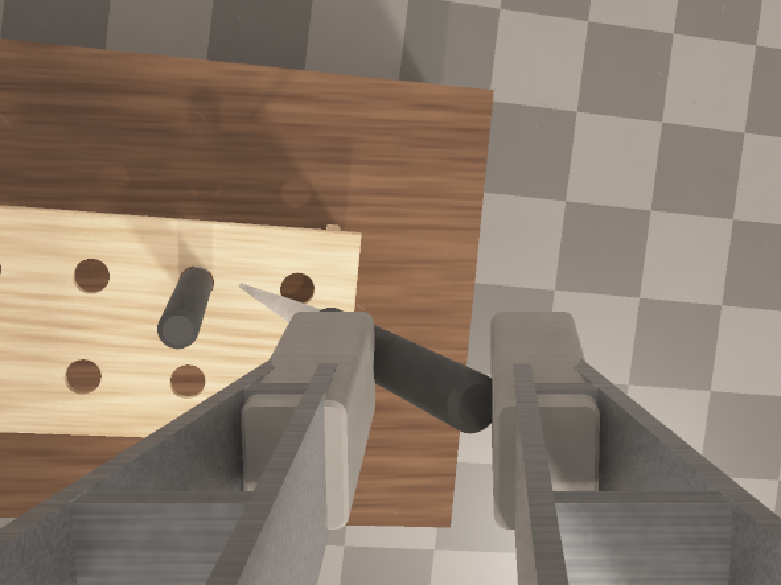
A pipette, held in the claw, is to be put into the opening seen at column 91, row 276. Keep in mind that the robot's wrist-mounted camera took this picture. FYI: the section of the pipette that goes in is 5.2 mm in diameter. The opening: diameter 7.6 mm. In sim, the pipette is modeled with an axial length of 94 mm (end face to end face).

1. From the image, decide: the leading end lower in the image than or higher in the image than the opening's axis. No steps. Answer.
Higher
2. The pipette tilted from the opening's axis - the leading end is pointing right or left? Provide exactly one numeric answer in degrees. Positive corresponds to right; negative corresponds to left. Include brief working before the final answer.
Leading end at (241, 285)
50 mm back along its center line: (337, 334)
If it were straight, that would be at (233, 343)
The difference has a component of 104.5 px right
At about 6.75 px/mm, that's 104.5 / 6.75 = 15.5 mm
Its back end leans asin(15.5 / 50) = 18° that way, so its leading end points left
So: -18
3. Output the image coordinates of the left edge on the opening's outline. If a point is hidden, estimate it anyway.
(72, 276)
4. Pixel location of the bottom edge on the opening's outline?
(91, 293)
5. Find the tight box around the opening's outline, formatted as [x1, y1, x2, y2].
[72, 258, 109, 293]
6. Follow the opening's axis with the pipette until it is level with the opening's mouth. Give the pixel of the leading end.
(244, 263)
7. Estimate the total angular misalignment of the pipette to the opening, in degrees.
18 degrees
